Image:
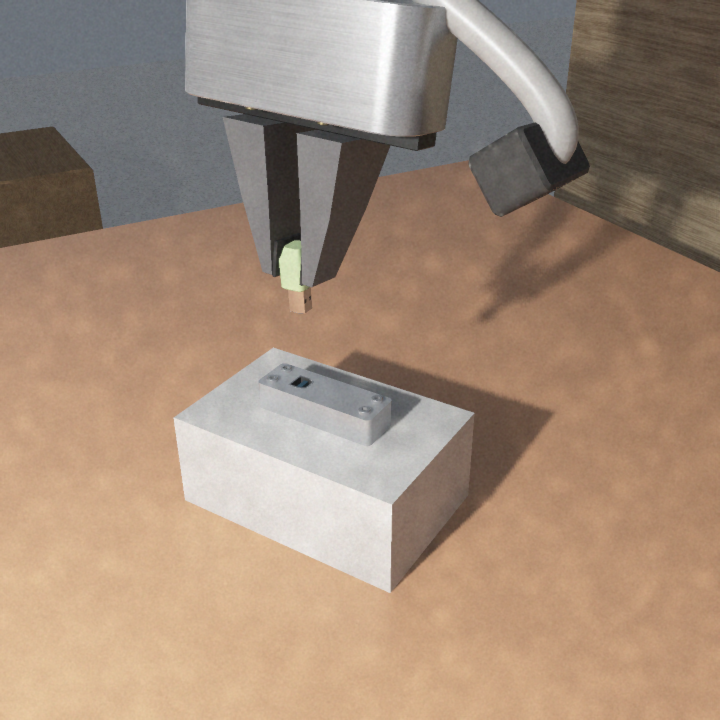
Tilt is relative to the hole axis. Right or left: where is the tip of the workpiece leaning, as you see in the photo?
right
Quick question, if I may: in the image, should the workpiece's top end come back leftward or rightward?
It should come back 2° rightward.
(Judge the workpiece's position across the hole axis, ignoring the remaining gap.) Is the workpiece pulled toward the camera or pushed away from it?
pushed
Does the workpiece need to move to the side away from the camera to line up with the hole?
No
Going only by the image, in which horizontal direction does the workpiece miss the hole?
Rightward
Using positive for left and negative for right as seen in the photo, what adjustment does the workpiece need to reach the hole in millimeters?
+1.4 mm
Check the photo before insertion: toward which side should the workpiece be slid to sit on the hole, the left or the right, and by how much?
The left, 1.4 mm
